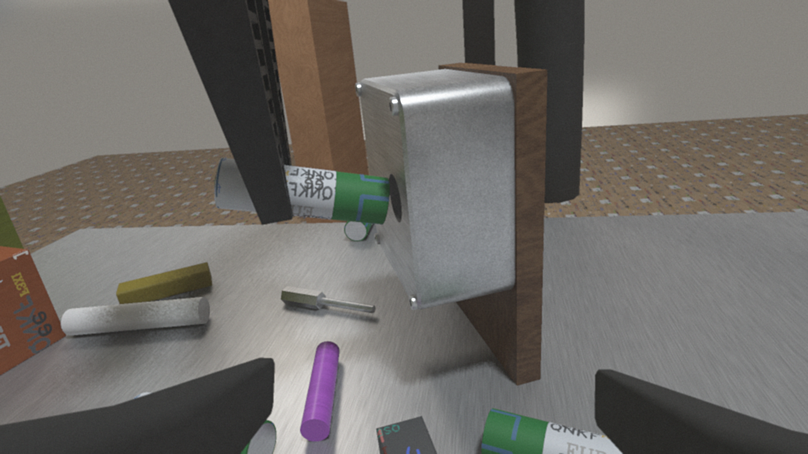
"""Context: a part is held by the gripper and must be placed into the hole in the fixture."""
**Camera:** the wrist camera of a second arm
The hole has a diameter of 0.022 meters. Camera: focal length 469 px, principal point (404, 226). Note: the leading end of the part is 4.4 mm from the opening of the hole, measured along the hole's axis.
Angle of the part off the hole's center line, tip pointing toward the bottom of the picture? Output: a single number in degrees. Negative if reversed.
+16
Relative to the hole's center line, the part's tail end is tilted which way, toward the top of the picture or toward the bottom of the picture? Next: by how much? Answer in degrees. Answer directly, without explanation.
16 deg up
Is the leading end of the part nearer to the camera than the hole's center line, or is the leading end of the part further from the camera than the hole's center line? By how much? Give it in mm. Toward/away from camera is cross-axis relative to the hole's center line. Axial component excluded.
Hard to tell from this view: somewhere between 6.0 mm nearer and 4.0 mm further. A closer look or another angle would help.
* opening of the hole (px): (395, 198)
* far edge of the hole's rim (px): (390, 199)
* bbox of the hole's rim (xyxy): [388, 173, 401, 222]
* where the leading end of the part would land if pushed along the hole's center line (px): (394, 199)
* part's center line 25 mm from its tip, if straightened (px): (329, 211)
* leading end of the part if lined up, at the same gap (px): (385, 199)
